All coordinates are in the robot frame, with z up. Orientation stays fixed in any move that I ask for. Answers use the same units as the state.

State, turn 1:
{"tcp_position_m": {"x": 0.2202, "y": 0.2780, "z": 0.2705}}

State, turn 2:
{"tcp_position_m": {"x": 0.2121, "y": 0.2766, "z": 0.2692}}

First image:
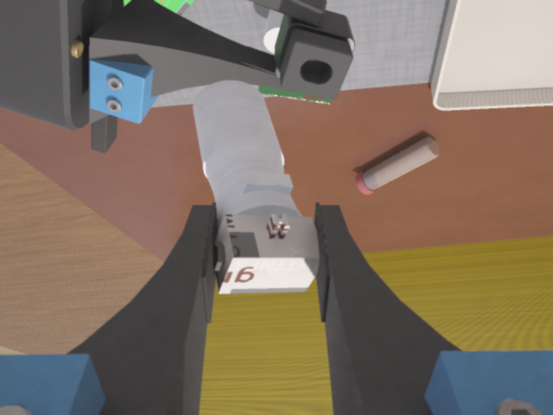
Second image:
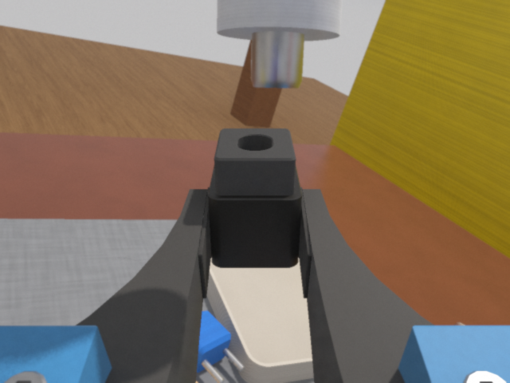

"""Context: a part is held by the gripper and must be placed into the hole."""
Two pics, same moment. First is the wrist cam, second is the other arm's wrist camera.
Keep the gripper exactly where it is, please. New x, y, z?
{"x": 0.2121, "y": 0.2766, "z": 0.2692}
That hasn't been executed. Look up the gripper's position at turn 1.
{"x": 0.2202, "y": 0.2780, "z": 0.2705}
